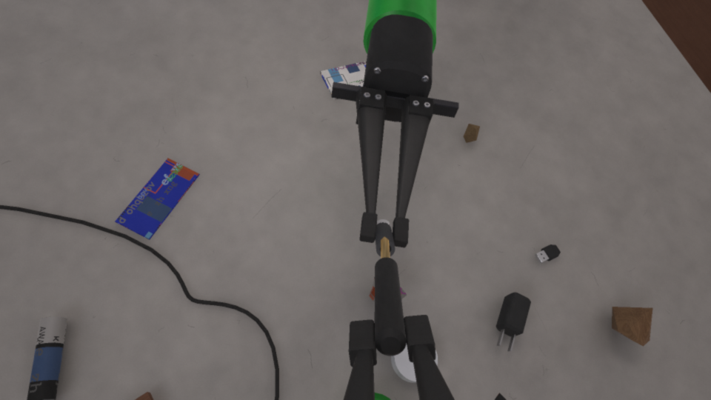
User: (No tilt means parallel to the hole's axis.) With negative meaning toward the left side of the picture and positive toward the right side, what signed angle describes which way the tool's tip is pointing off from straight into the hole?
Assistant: +2°
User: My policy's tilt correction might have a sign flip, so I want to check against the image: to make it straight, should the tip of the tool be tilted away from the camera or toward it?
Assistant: The tip should be tilted toward the camera.
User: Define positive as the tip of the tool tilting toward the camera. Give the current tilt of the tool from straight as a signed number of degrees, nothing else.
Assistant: -3
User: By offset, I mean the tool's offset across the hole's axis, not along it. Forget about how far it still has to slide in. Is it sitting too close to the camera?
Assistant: Yes
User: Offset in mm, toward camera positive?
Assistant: 8.7 mm
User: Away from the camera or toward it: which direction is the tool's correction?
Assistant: Away from the camera.
